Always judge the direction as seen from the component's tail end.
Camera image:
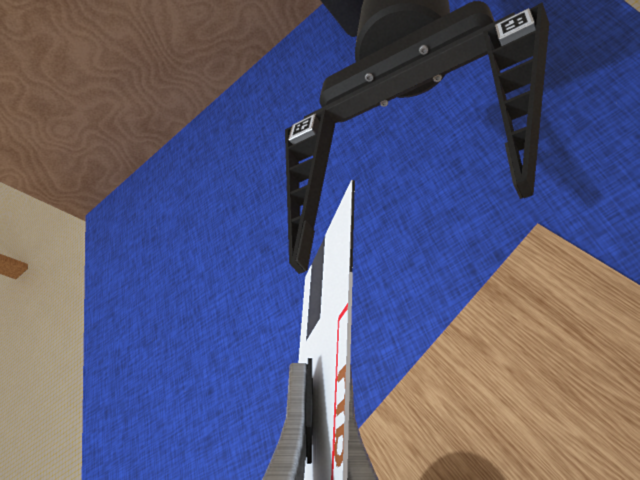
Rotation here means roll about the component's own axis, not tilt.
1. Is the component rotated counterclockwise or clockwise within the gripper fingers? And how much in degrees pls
13.9 degrees clockwise
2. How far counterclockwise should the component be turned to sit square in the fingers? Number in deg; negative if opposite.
+13.9
